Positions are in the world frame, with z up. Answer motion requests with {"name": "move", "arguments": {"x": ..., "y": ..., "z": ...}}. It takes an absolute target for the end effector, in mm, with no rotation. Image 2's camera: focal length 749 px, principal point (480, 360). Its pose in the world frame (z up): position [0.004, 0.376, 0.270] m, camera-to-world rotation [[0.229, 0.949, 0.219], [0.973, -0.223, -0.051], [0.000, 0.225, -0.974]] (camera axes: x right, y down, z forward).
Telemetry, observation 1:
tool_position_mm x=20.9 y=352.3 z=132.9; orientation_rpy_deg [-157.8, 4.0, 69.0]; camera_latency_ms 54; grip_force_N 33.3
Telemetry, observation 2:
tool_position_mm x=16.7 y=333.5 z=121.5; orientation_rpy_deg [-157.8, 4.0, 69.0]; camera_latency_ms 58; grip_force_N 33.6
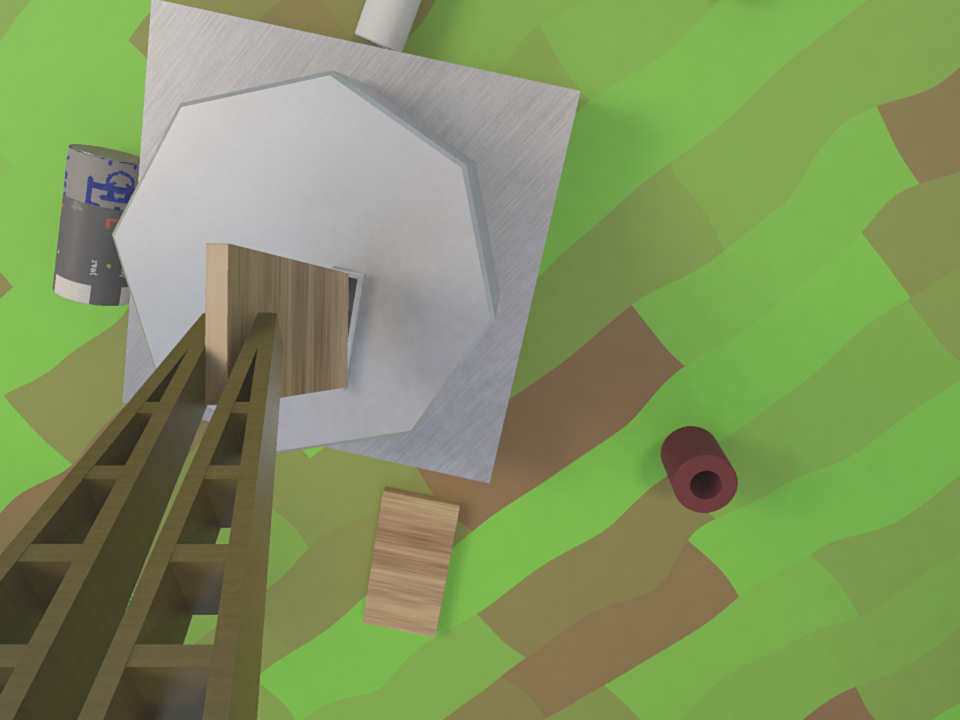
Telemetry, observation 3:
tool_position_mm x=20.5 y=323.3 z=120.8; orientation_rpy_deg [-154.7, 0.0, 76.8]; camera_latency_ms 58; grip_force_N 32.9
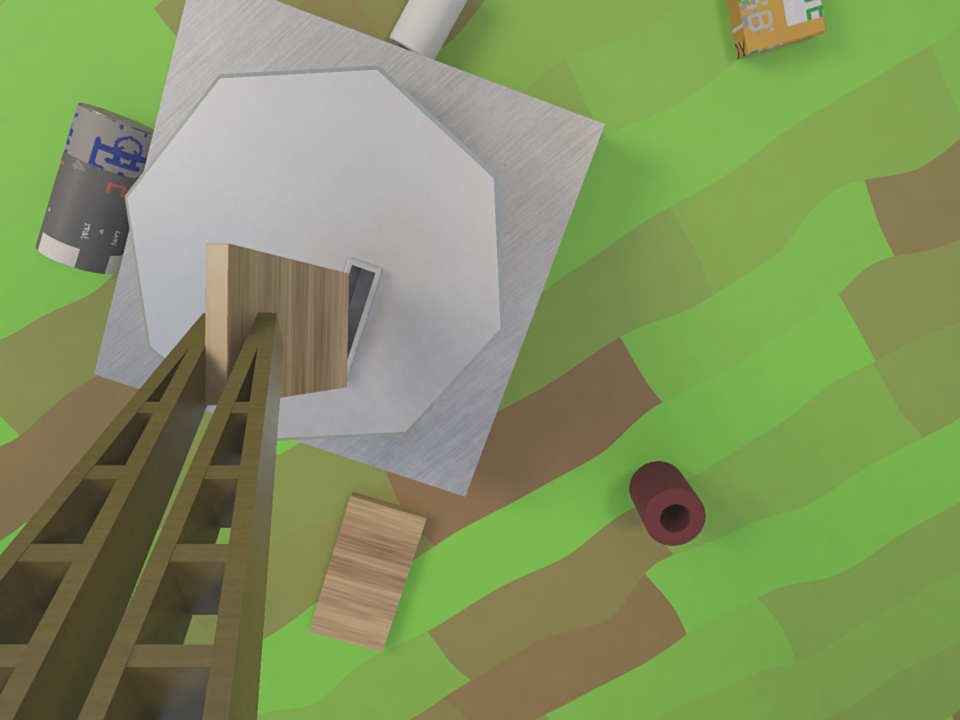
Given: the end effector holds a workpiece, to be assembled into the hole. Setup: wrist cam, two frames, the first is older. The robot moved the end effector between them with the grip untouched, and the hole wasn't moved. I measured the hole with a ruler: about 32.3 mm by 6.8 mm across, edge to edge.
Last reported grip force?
32.9 N
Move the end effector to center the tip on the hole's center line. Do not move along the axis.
{"name": "move", "arguments": {"x": 20.5, "y": 323.3, "z": 120.8}}
